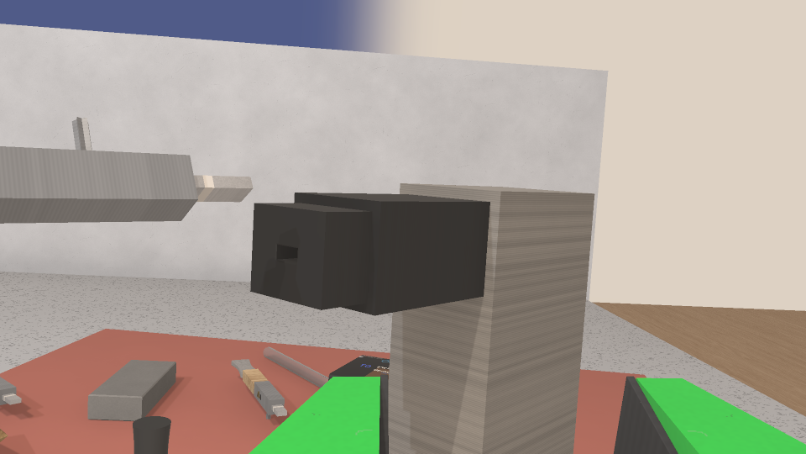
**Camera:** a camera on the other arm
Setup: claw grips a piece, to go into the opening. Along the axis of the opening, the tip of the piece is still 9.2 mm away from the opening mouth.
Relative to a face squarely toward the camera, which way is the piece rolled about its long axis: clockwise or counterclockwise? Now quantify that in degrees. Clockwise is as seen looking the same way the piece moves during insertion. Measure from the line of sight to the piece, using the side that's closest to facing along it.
27° counterclockwise
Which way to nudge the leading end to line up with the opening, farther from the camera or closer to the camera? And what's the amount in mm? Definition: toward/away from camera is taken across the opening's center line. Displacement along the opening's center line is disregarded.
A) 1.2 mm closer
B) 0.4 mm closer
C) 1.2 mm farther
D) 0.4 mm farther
C
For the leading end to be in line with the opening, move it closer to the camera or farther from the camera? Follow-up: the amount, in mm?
1.2 mm farther
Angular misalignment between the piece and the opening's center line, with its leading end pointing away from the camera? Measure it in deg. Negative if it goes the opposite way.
-11
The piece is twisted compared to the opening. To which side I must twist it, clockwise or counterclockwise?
Clockwise
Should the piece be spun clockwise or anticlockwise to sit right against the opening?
clockwise
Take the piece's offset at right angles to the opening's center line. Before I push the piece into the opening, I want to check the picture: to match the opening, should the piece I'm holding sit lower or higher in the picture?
lower
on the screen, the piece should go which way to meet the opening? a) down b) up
a
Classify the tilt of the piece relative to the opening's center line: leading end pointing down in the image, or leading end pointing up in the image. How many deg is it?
0°
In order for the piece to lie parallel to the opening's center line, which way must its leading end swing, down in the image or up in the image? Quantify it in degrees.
0°
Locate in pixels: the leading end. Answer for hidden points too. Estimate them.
[246, 189]
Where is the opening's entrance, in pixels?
[286, 254]
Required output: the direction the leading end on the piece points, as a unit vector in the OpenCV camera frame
[0.79, -0.02, 0.62]
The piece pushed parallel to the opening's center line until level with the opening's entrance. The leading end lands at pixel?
[288, 190]
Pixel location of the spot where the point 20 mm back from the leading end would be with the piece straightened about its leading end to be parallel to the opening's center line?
[133, 187]
